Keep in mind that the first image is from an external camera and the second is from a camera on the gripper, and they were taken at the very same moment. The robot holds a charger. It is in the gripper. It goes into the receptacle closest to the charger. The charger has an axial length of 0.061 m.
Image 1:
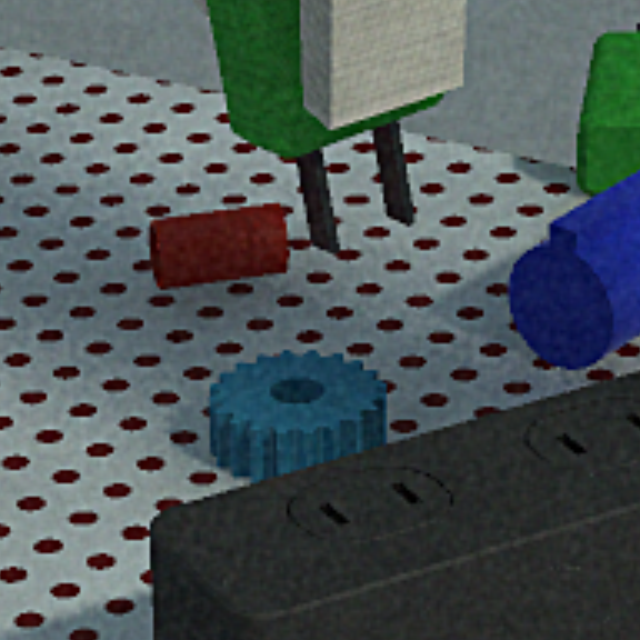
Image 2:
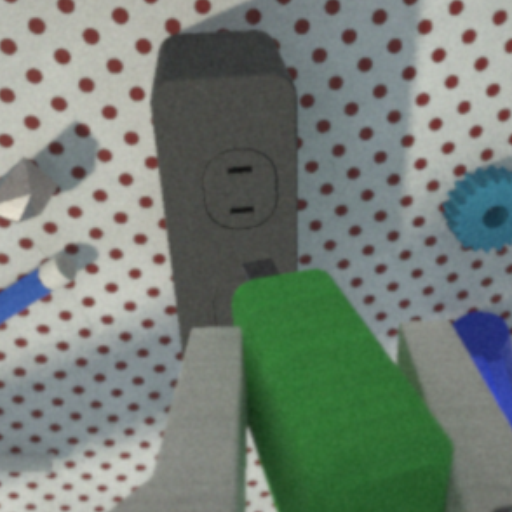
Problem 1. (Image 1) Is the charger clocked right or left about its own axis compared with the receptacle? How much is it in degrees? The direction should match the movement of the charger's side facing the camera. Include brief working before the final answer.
Across its tip, its midline runs from [321, 251] to [405, 219]
Matched to the receptacle, that would run from [321, 251] to [405, 219]
So it's rolled about 0°
So: 0°

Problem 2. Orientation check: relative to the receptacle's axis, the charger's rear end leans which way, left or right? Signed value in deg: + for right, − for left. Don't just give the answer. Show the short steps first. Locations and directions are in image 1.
Tip at [364, 235]
10 mm back along its center line: [352, 170]
If it were straight, that would be at [363, 172]
The difference has a component of 11.3 px left
At about 6.9 px/mm, that's 11.3 / 6.9 = 1.6 mm
Its rear end leans asin(1.6 / 10) = 9° that way, so its tip points right
So: -9

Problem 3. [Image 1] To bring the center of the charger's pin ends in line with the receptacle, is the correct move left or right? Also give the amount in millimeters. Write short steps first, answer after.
Tip at [364, 235], receptacle at [369, 503]
Gap along the axis ≈ 44.9 mm
Pushed straight in, it lands at [365, 504]
Its miss has a component of 4.7 px left
Scale that way ≈ 6.51 px/mm
Offset = 4.7 / 6.51 = 0.7 mm
So: 0.7 mm right
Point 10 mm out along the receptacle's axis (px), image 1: [369, 446]
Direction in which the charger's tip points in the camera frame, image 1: [0.22, 0.83, 0.51]
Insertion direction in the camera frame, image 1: [0.07, 0.78, 0.62]
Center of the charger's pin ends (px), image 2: [257, 289]
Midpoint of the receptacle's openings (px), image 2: [240, 190]
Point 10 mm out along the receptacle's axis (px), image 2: [243, 208]
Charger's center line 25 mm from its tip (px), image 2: [295, 363]
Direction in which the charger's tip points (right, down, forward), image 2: [-0.28, -0.38, 0.88]
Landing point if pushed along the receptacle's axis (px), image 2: [241, 188]
